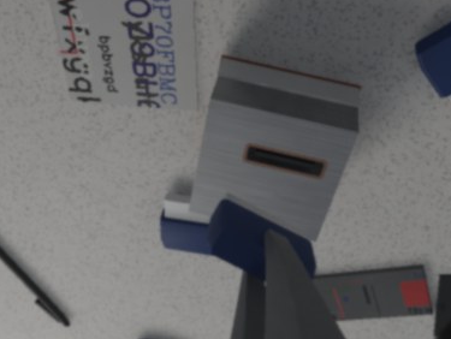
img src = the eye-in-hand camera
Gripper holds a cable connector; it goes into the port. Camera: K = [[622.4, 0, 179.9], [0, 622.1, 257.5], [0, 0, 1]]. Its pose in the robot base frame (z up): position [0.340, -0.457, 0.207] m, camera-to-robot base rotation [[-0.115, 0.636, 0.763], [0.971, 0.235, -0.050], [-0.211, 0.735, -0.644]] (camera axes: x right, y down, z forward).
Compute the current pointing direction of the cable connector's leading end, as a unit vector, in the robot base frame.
[0.37, -0.06, -0.93]
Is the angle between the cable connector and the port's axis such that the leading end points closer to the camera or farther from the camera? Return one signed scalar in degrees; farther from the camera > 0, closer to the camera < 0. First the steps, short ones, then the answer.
If it were straight, the cable connector would be seen about 38° from end-on
It's seen about 24° from end-on
Its rear end leans 38 - 24 = 14° closer to the camera, so its leading end points farther from the camera
So: 14
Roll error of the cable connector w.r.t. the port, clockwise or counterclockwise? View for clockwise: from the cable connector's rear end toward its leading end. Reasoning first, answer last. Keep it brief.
Across its leading end, its midline runs from [222, 198] to [296, 235]
Matched to the port, that would run from [218, 208] to [301, 225]
So it's rolled about 16° clockwise
So: Clockwise
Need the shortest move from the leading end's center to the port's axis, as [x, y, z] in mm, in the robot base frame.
[0.1, 5.2, 0.0]
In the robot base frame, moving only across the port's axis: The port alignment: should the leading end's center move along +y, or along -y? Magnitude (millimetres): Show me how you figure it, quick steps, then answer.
Move right ≈ 5.2 mm, along [-0.12, 0.99, -0.01]
Move farther from the camera ≈ 0.7 mm, along [0.99, 0.12, 0.12]
y: 5.2 × 0.99 + 0.7 × 0.12 = 5.2 mm
So: +y, 5.2 mm
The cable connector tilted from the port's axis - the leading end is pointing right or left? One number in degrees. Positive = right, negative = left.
-5
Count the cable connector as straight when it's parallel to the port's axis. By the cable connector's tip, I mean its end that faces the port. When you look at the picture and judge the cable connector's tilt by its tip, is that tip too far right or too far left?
The tip is too far left.
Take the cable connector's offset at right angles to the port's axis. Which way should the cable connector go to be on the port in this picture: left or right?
right
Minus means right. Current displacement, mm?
5.2 mm
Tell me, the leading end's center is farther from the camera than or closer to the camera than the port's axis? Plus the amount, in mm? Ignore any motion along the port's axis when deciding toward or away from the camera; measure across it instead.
Closer, 0.7 mm
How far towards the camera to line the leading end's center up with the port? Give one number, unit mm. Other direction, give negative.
-0.7
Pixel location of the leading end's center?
[260, 217]
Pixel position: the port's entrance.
[284, 161]
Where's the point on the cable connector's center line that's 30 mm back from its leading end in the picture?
[262, 262]
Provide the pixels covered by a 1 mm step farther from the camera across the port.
2.5
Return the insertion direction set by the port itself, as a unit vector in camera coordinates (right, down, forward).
[0.20, -0.65, 0.73]
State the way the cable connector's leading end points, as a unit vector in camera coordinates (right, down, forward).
[0.09, -0.46, 0.88]
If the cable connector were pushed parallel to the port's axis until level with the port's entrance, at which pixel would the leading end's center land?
[270, 157]
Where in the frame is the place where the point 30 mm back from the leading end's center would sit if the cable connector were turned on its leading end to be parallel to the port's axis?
[249, 283]
